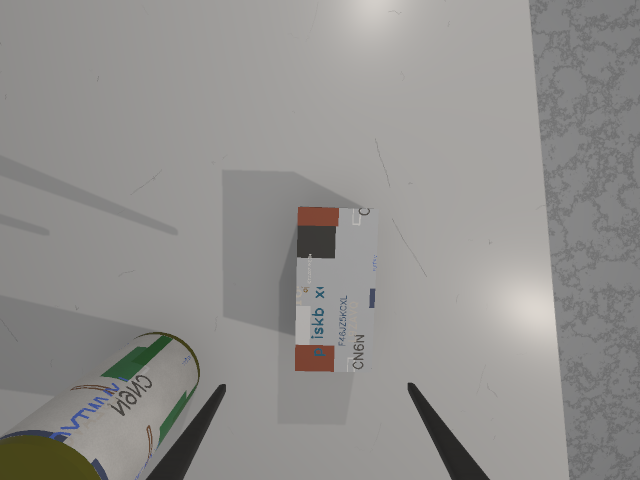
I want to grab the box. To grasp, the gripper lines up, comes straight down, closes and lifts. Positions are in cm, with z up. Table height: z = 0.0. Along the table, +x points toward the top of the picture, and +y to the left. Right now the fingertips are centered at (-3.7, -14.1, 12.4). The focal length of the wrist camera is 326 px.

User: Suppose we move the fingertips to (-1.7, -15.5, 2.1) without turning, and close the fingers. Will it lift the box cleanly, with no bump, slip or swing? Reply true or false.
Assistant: true

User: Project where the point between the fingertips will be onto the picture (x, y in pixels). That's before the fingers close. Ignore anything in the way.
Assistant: (337, 281)
